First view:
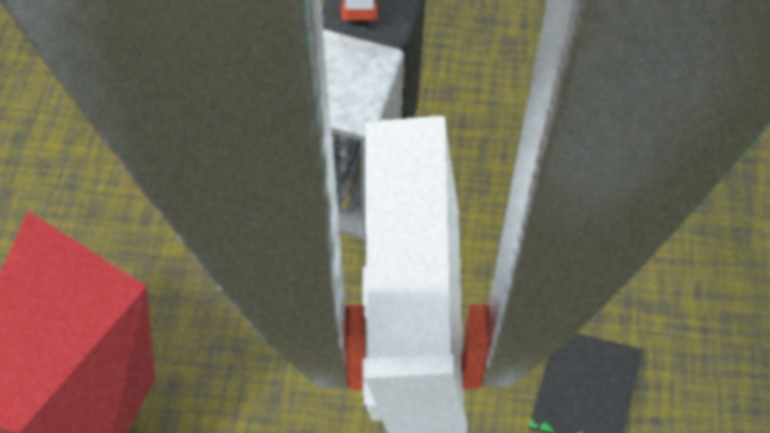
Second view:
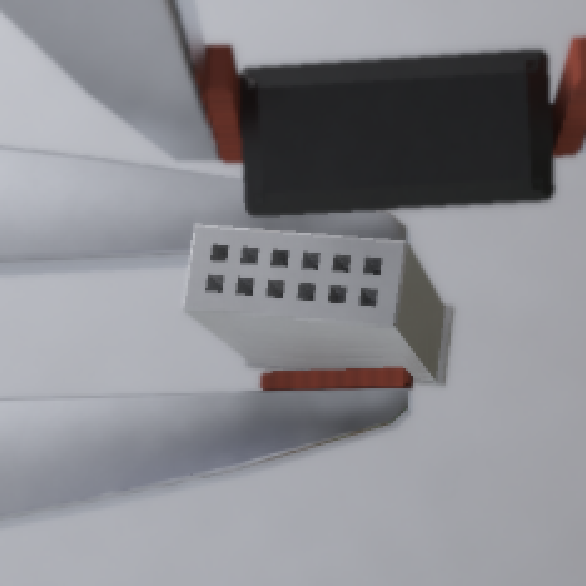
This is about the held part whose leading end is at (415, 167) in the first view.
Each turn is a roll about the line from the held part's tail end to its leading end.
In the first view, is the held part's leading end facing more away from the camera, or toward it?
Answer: away
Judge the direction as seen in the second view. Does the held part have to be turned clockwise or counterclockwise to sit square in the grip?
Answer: counterclockwise
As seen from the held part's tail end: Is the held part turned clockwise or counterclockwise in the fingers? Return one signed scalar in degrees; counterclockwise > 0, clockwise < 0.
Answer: 7.5
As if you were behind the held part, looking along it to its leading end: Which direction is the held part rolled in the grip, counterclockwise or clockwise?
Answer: counterclockwise
